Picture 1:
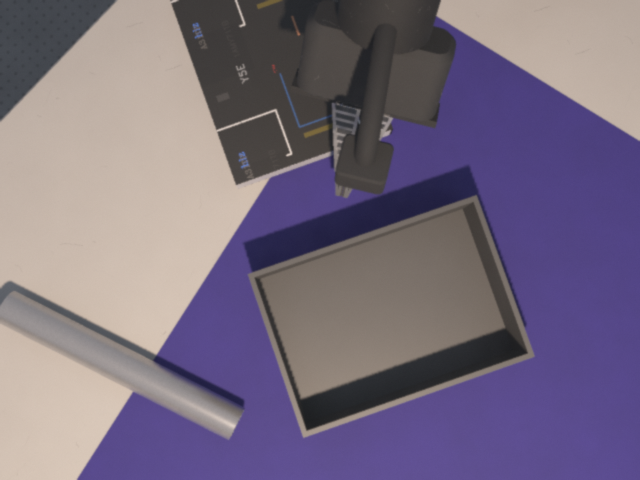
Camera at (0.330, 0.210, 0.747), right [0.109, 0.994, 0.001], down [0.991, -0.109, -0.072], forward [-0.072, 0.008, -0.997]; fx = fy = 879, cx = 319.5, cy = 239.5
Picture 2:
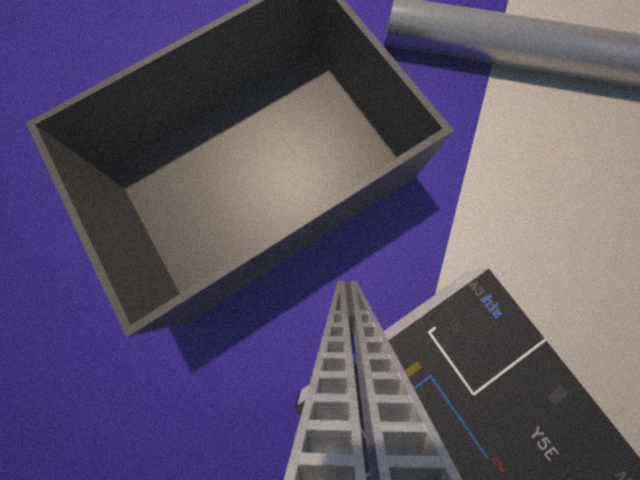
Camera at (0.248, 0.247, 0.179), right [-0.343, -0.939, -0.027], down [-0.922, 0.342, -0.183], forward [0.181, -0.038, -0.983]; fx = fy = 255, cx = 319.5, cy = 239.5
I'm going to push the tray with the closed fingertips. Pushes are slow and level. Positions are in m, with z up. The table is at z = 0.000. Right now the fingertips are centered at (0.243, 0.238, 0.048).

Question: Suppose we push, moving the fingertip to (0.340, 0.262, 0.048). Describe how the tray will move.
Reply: It slides along with almost no turn.

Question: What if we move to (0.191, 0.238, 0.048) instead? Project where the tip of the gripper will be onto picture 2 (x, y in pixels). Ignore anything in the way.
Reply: (387, 395)

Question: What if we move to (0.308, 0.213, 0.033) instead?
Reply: (346, 174)
